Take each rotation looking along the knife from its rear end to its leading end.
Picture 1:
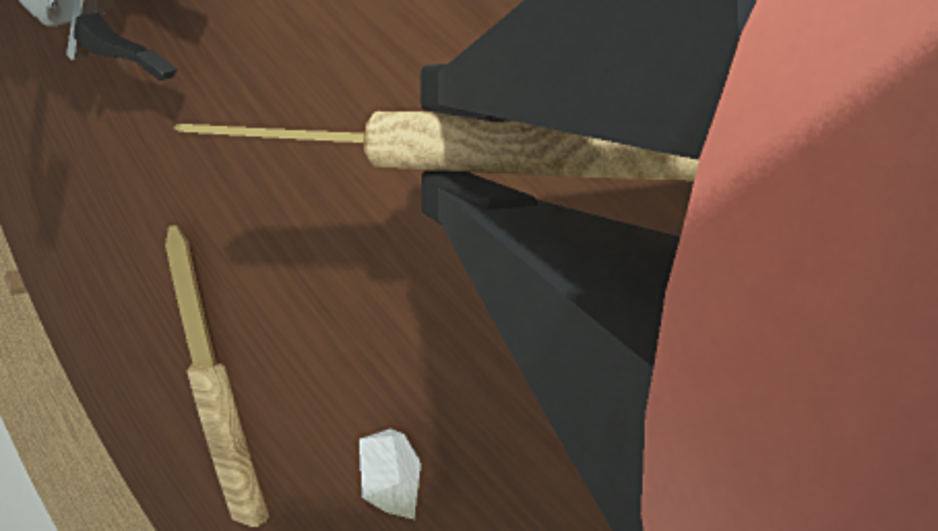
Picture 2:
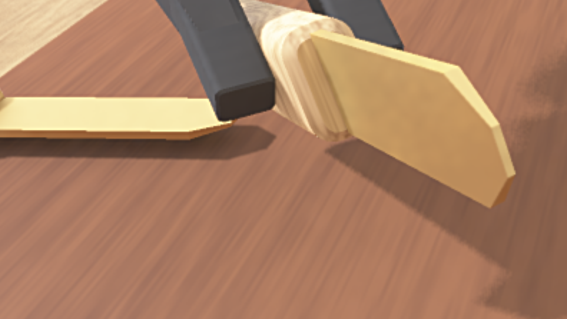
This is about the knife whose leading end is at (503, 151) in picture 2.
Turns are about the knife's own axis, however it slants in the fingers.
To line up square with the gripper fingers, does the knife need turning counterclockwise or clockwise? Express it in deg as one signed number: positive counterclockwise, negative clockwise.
7

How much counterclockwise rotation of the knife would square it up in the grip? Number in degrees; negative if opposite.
7
